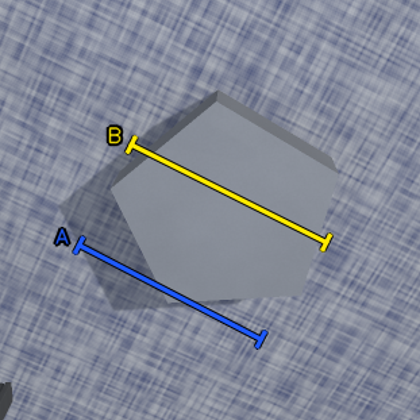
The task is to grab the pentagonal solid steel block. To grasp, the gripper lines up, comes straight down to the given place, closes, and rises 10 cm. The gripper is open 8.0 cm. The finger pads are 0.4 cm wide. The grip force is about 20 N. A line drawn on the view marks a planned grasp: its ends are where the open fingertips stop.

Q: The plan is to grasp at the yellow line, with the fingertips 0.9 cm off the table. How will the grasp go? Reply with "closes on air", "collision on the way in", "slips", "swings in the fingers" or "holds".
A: holds
